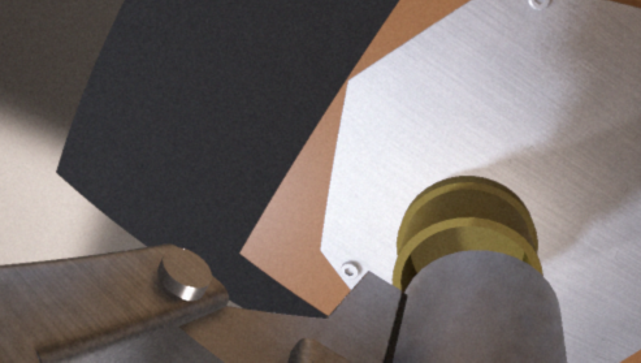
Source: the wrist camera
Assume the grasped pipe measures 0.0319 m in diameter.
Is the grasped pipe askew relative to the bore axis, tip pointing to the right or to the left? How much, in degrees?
7° right

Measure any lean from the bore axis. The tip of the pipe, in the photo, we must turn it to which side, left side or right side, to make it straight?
left

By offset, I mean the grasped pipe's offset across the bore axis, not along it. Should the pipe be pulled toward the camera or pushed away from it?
pushed

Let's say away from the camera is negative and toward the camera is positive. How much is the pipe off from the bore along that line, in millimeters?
+3 mm

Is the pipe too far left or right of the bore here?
right

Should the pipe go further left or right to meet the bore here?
left
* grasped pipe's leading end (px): x=480, y=320
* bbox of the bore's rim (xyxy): [401, 226, 534, 339]
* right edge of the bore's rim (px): x=534, y=282
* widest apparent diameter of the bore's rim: 134 px
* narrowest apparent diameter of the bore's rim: 112 px
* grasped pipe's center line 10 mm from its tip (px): x=475, y=347
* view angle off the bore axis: 29°
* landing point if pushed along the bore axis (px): x=477, y=276
